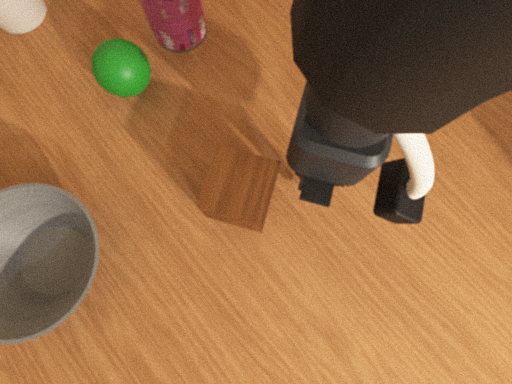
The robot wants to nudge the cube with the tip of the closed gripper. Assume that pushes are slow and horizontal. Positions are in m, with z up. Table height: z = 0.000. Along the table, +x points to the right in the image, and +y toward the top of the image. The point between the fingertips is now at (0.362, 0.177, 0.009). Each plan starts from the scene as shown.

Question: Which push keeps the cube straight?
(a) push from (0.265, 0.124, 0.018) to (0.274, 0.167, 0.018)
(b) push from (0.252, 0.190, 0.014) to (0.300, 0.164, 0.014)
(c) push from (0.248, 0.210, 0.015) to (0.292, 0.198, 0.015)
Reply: (b)

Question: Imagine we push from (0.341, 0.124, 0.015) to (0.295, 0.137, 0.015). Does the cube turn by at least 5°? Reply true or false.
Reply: true

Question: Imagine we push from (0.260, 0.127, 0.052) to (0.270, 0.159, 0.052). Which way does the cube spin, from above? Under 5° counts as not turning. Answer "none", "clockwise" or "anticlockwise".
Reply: clockwise

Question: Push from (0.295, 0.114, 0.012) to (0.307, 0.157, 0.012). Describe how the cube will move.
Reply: It slides, and turns counterclockwise by about 15° (seen from above).

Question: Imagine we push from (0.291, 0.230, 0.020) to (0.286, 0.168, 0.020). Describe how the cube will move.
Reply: It slides, and turns counterclockwise by about 20° (seen from above).

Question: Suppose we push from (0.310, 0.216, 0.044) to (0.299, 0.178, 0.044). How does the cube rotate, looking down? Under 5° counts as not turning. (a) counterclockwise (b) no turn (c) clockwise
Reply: b

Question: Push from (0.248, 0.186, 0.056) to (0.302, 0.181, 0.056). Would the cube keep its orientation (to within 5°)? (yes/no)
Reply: no

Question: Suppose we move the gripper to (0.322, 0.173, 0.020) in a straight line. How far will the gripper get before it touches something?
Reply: About 0.025 m

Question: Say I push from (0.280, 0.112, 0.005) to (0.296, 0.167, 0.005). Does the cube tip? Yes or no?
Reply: No

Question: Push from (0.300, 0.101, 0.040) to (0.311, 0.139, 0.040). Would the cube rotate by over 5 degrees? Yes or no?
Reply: Yes

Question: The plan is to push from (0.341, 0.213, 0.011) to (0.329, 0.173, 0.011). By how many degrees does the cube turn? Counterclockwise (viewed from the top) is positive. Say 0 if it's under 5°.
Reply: -24

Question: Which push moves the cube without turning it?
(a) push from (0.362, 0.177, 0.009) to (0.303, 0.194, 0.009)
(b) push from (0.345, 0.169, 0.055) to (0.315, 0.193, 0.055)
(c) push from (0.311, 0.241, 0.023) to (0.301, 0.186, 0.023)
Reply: (c)

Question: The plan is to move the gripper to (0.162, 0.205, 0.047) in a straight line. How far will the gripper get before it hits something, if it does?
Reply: About 0.024 m

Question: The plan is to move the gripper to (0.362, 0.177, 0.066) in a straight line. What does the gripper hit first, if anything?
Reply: Nothing

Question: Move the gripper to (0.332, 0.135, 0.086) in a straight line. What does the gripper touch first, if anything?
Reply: Nothing
